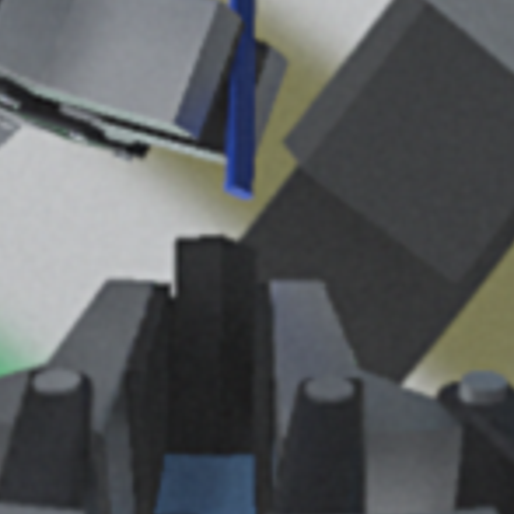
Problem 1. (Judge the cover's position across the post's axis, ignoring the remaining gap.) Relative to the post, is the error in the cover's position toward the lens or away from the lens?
Toward the lens
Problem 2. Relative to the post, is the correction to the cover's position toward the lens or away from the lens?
Away from the lens
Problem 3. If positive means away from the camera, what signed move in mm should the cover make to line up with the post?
+6 mm
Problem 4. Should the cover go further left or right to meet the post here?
right
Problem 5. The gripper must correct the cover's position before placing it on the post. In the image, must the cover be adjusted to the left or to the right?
To the right
